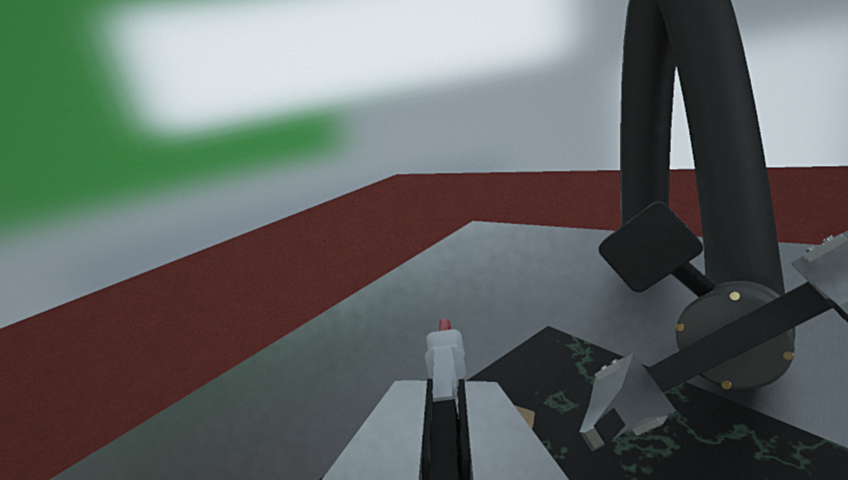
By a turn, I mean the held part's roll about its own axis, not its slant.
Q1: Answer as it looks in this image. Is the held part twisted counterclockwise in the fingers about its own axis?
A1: Yes
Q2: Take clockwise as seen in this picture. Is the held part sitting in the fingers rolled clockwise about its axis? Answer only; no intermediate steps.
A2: No
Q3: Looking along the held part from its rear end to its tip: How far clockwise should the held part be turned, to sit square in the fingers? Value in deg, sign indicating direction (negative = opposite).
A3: 9.3
